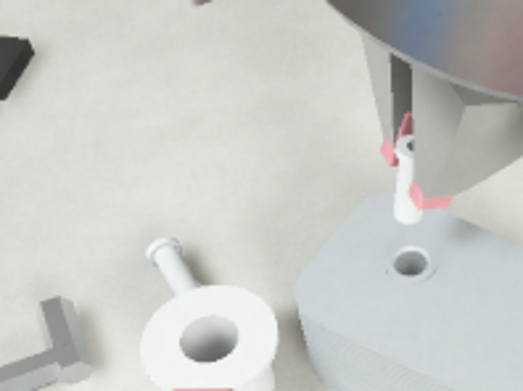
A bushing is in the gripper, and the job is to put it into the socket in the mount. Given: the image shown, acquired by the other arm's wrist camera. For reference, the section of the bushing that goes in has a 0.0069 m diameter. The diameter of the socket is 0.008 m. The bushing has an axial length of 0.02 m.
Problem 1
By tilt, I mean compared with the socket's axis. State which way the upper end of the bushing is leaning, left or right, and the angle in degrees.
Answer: Right, 9 degrees
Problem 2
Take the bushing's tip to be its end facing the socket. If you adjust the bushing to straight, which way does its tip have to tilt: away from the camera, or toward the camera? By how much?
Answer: Away from the camera, 9 degrees
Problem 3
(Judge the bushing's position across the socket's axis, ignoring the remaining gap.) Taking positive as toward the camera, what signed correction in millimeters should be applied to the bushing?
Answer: +4.3 mm
